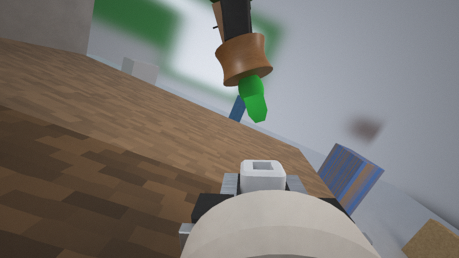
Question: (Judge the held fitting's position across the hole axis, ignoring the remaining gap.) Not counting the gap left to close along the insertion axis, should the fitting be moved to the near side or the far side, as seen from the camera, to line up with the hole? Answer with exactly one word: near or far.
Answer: near
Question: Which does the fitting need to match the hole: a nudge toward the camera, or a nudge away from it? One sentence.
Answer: It needs a nudge toward the camera.
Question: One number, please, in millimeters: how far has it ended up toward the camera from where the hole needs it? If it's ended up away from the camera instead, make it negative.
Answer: -3 mm
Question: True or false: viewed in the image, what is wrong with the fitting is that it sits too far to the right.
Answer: False
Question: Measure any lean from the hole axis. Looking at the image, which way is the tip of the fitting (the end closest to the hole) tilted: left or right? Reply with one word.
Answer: right
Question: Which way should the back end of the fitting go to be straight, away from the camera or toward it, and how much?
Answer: Toward the camera, 8.0 degrees.
